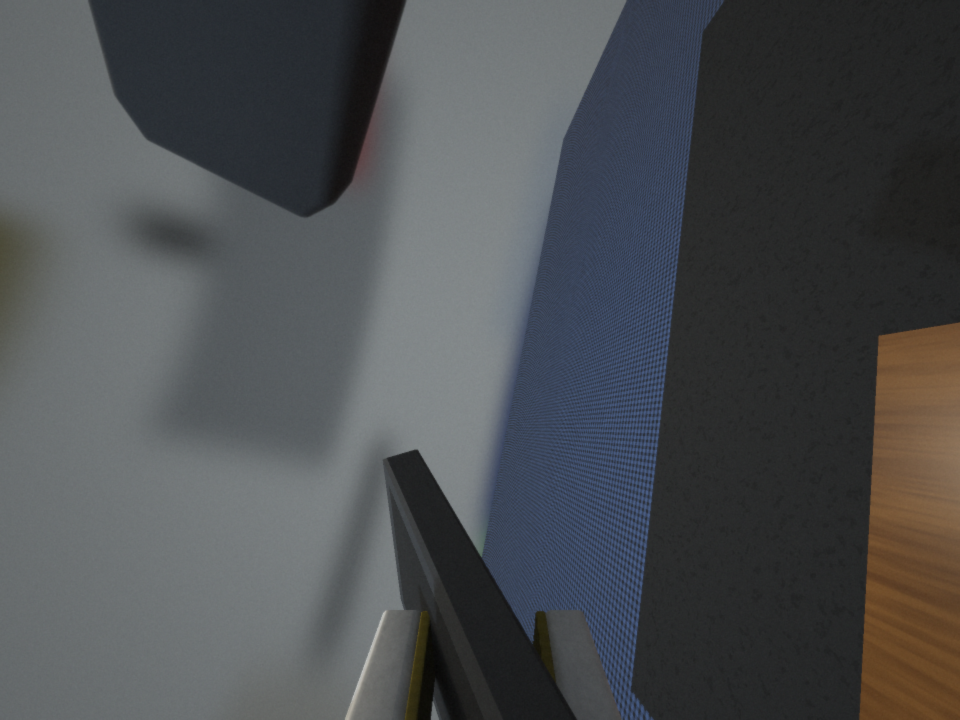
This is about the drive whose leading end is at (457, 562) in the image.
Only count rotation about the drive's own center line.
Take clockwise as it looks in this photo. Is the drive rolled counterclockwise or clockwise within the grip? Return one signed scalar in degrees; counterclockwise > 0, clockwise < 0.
27.7

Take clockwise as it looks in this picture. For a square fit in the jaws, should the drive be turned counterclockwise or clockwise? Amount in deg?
27.7 degrees clockwise
